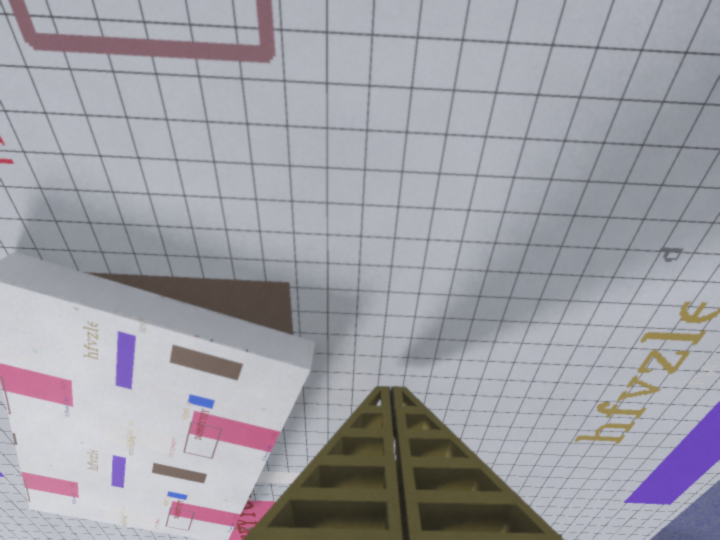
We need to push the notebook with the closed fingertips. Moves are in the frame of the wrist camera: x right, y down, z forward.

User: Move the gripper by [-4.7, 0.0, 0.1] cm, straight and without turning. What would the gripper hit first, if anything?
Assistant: The notebook
